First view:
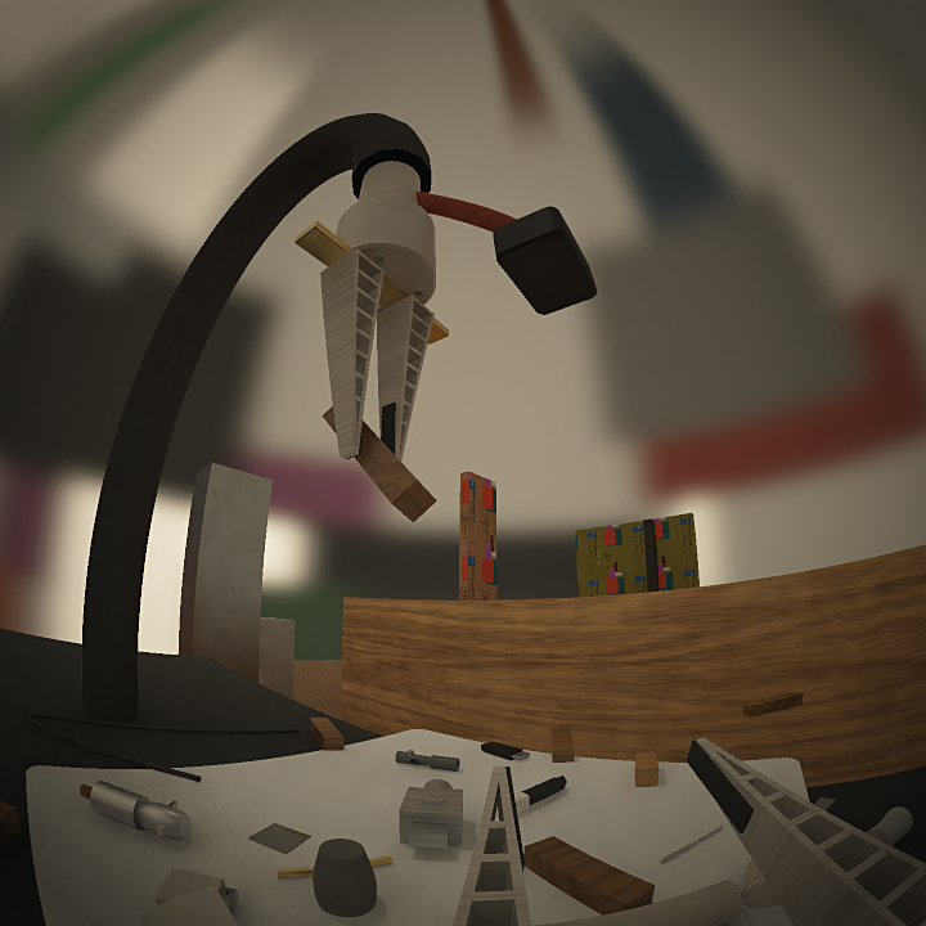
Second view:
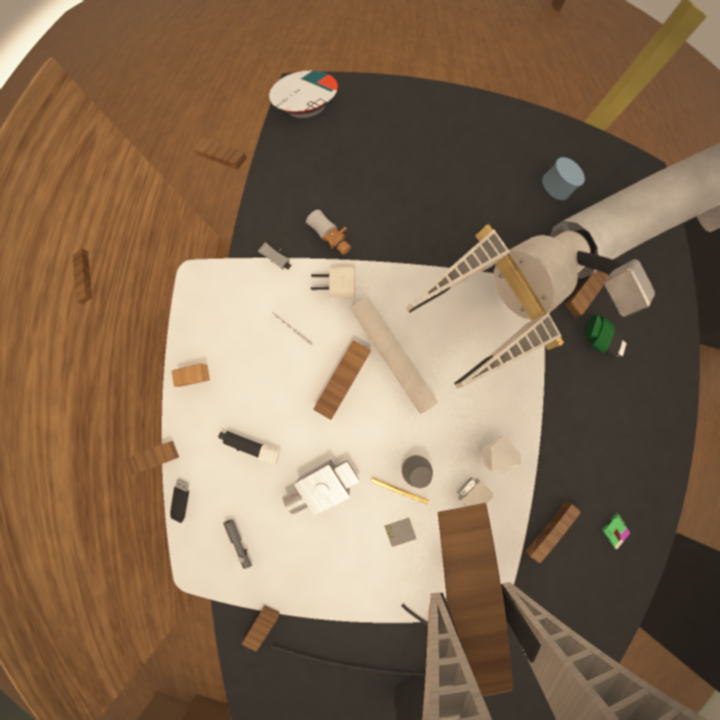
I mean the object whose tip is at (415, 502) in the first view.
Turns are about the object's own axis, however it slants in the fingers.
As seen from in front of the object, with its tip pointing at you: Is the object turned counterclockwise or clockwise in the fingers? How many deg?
clockwise, 17 degrees
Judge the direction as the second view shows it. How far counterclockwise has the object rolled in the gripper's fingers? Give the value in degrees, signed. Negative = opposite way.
17
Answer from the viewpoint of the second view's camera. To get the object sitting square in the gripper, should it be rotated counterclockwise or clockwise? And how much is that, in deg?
clockwise, 17 degrees
